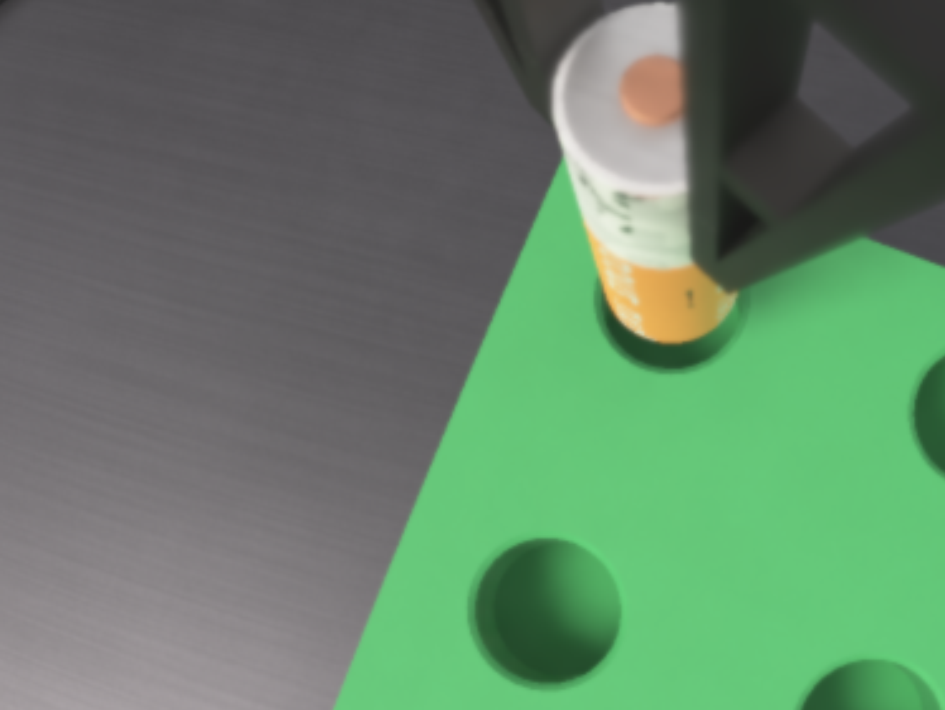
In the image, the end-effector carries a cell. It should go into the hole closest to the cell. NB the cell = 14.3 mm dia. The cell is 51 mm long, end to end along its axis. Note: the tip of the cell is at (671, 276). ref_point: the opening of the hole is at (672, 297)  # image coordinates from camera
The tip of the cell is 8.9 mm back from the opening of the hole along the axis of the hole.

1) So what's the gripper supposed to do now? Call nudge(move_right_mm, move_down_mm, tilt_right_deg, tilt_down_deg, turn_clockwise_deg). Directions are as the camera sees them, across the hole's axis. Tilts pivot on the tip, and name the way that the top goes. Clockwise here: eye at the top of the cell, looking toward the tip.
nudge(-0.1, 0.1, 0, 0, 0)
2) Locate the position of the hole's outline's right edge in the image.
(743, 297)
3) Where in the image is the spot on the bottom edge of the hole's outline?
(671, 367)
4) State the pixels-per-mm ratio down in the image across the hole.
8.7
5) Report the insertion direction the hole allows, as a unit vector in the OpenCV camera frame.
[-0.03, 0.28, 0.96]
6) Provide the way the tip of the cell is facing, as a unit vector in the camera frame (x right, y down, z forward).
[-0.03, 0.28, 0.96]
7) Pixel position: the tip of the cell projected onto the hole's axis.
(670, 277)
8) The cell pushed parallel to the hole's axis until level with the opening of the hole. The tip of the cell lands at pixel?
(673, 296)
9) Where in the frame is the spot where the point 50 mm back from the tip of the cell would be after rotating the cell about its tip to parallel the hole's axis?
(658, 96)
